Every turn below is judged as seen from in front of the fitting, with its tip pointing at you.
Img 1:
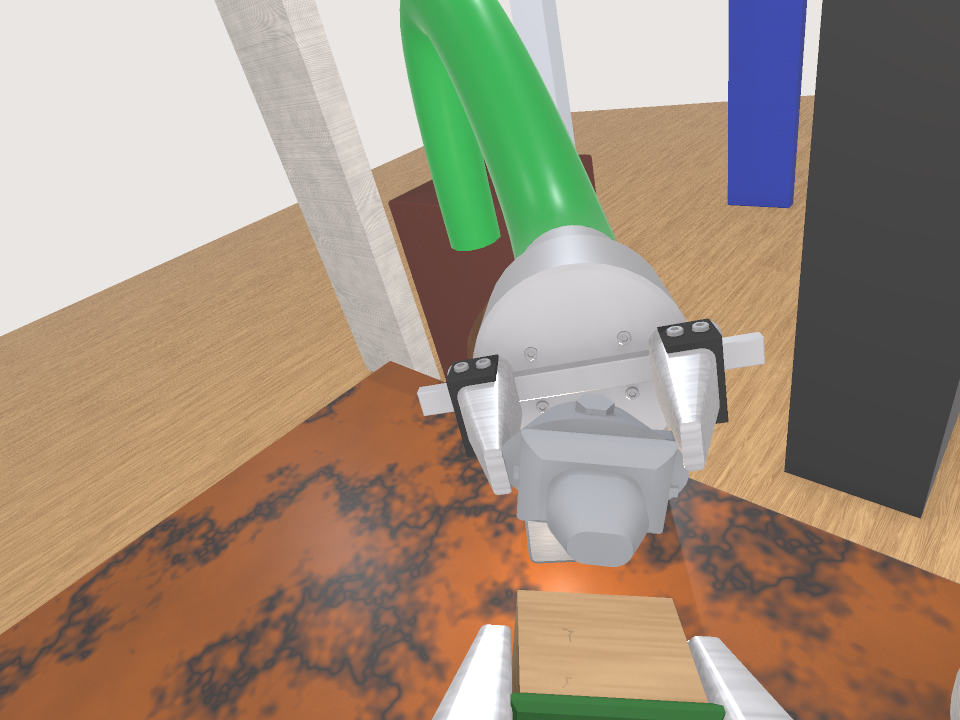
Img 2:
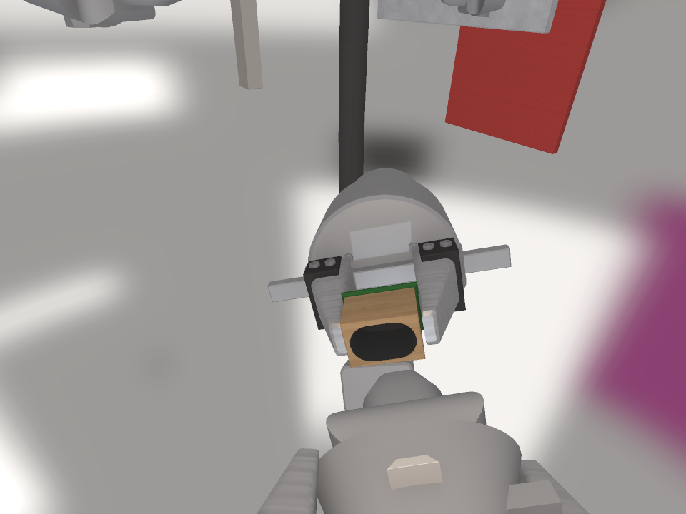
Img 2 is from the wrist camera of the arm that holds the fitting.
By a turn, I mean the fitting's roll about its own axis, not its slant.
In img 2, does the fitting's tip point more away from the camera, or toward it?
away
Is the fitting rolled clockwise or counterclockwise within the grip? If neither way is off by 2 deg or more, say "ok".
clockwise
